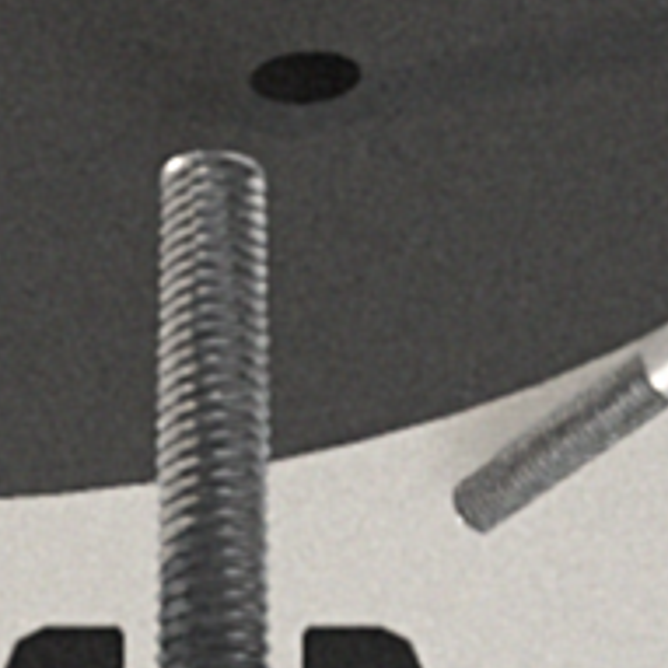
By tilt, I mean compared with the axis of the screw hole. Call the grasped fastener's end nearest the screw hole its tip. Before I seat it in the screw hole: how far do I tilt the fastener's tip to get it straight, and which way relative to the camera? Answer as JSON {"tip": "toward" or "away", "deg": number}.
{"tip": "toward", "deg": 5}
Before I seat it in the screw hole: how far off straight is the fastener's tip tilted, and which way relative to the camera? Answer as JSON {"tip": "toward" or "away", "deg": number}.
{"tip": "away", "deg": 5}
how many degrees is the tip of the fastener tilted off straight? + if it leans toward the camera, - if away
-5°
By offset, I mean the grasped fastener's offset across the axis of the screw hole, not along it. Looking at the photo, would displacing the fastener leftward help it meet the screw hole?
No
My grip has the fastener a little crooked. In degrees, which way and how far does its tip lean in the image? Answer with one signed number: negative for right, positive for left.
-3°
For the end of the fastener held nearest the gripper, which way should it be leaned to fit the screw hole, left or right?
right
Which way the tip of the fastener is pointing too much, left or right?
It points too much to the right.
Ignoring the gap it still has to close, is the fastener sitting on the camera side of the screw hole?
No
